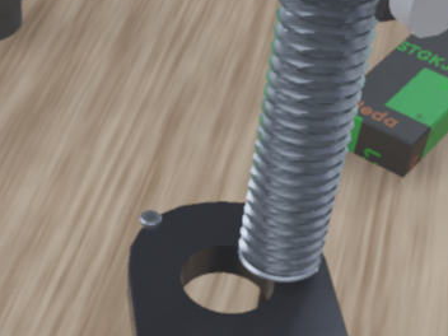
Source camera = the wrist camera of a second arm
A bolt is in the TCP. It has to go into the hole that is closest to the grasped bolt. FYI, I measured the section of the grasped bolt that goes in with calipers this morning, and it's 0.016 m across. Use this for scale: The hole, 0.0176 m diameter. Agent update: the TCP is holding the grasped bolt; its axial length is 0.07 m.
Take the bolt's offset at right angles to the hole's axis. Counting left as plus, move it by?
8.7 mm
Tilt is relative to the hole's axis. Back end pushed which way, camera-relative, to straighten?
Toward the camera.
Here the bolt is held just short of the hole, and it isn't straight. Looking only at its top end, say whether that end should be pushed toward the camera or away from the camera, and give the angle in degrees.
Toward the camera, 6°
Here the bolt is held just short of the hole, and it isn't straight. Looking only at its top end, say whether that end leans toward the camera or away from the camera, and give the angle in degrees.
Away from the camera, 6°
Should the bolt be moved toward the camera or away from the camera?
toward the camera
